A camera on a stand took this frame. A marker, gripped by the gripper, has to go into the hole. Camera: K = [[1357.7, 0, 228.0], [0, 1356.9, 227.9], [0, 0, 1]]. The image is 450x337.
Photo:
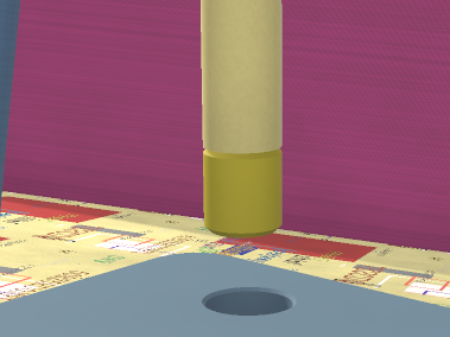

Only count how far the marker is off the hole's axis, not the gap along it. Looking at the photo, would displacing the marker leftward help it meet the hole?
No
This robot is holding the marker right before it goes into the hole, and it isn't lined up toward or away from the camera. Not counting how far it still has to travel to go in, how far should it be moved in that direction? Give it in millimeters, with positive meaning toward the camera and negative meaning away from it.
-1.3 mm
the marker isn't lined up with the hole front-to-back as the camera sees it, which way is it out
forward, toward the camera
